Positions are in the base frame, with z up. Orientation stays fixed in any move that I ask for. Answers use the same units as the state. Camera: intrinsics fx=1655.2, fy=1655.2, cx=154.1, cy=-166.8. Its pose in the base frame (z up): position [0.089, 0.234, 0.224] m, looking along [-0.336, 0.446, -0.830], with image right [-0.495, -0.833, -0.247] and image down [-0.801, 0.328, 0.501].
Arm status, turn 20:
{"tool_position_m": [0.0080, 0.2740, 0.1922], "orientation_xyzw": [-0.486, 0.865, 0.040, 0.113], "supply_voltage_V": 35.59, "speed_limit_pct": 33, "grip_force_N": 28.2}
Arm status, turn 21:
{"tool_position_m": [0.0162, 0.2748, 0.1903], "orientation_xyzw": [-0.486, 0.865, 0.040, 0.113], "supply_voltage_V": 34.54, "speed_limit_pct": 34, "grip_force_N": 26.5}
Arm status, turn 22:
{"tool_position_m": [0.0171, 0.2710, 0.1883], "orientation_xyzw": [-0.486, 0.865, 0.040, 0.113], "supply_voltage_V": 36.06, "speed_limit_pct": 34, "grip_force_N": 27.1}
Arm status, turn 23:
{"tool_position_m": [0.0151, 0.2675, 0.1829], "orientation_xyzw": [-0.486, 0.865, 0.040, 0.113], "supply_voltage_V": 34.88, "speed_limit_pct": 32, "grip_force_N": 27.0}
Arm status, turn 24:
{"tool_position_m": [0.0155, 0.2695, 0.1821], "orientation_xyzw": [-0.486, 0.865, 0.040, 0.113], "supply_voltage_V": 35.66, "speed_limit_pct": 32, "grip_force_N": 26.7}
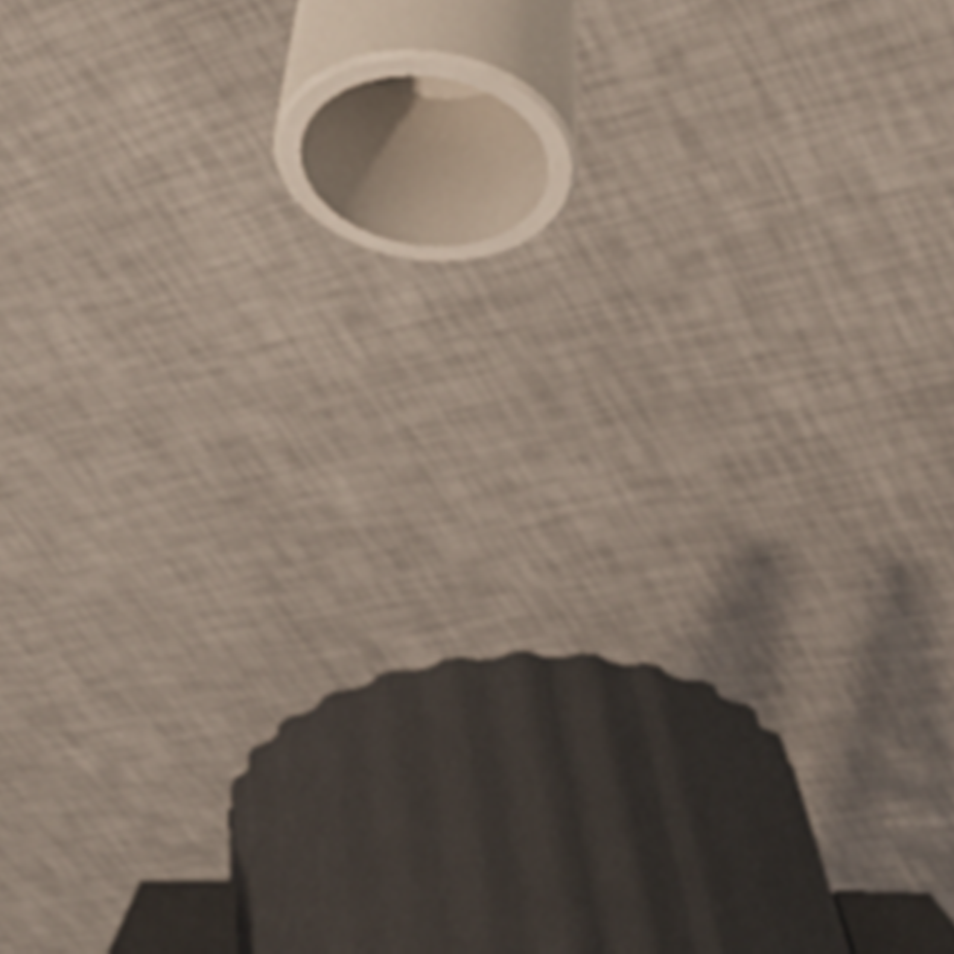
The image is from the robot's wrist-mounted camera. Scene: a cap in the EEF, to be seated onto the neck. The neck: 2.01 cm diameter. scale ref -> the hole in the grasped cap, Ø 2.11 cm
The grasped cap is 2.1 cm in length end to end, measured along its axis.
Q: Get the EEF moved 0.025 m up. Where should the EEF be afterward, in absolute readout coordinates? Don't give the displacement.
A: [0.0155, 0.2695, 0.2071]
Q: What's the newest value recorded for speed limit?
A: 32%
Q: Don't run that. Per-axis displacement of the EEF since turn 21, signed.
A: [-0.0007, -0.0053, -0.0082]
